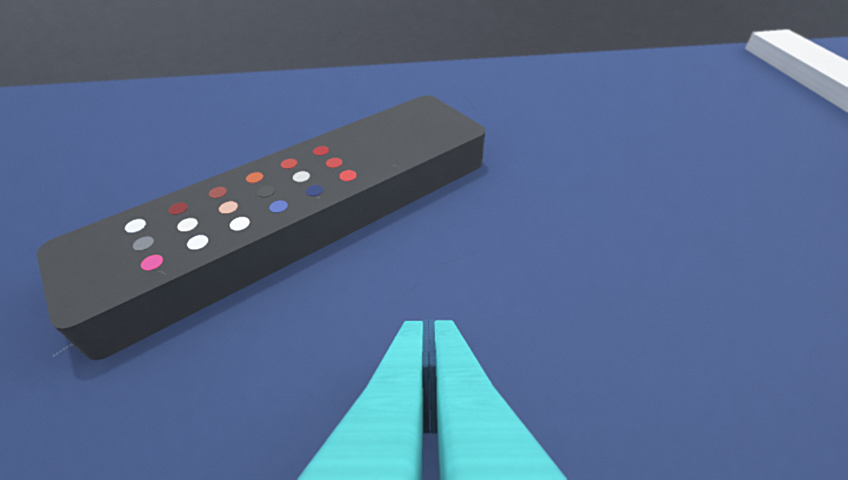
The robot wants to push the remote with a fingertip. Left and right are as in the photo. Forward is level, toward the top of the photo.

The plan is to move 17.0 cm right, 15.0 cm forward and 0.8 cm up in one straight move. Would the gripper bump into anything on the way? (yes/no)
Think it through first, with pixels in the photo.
Path of the gripper's tip: [428, 345] to [741, 91]
Height above the table: 0.9 cm to 1.8 cm
Nothing is in the way.
Answer: no

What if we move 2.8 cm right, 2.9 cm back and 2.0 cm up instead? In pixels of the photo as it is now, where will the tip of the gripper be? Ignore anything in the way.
[542, 403]
